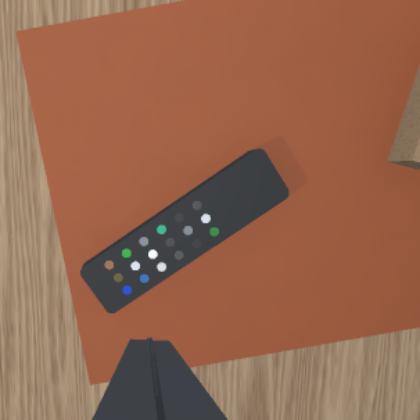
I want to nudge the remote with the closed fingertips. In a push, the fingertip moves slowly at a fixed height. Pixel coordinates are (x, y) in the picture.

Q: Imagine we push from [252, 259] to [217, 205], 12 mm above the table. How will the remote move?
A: It slides, and turns counterclockwise by about 20° (seen from above).
